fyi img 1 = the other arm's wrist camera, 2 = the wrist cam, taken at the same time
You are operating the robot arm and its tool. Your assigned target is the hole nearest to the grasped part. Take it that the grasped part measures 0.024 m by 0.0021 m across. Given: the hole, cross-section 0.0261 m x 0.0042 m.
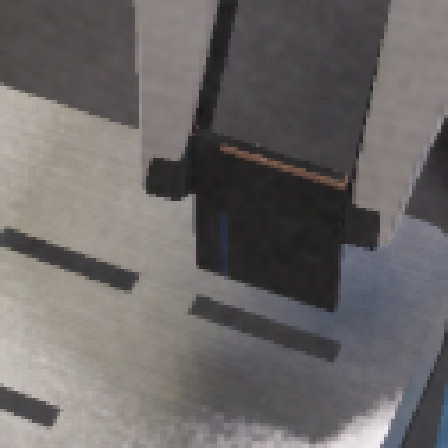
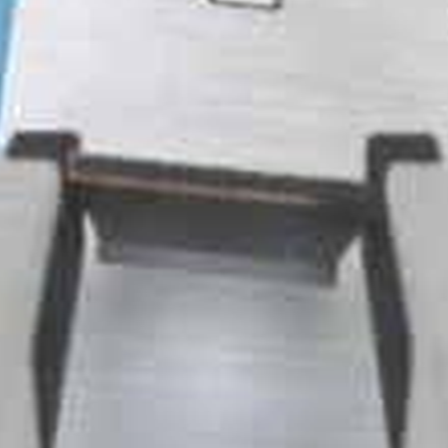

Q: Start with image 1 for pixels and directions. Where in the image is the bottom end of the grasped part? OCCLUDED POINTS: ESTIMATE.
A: (266,286)
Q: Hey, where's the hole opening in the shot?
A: (264,328)
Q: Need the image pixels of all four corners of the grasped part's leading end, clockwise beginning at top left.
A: (200,258), (338,304), (333,314), (195,267)
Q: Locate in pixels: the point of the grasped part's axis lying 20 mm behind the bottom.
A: (268,206)
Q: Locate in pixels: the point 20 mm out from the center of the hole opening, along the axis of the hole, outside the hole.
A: (266,254)
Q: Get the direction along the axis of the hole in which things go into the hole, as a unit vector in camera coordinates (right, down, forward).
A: [0.02, 0.75, 0.66]
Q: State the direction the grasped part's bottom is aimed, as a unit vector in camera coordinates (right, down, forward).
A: [0.02, 0.75, 0.66]
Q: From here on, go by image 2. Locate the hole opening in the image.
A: (217,256)
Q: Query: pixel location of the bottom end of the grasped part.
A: (218,242)
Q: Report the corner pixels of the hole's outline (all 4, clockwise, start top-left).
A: (99,224), (339,249), (336,288), (95,262)
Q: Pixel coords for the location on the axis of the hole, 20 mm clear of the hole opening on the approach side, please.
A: (220,226)
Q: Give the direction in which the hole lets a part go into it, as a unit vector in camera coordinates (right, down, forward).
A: [-0.02, 0.18, 0.98]
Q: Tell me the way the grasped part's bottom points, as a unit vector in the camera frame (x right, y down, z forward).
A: [-0.02, 0.18, 0.98]
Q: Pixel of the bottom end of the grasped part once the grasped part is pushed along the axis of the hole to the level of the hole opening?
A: (217,258)
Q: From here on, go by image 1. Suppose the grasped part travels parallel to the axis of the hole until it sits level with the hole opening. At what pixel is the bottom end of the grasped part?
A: (265,327)
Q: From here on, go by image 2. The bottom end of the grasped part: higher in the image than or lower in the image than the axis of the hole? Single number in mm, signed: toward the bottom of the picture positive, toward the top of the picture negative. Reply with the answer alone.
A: 0.2
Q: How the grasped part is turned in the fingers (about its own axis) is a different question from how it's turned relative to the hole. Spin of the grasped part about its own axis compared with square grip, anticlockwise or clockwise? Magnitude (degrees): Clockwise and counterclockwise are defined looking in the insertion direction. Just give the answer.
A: 6° clockwise
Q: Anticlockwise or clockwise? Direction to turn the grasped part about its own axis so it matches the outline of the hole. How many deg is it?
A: 0°
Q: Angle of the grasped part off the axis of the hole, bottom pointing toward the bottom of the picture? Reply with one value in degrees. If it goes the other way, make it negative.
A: 0
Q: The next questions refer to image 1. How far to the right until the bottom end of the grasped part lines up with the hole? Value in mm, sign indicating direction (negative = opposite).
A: -0.1
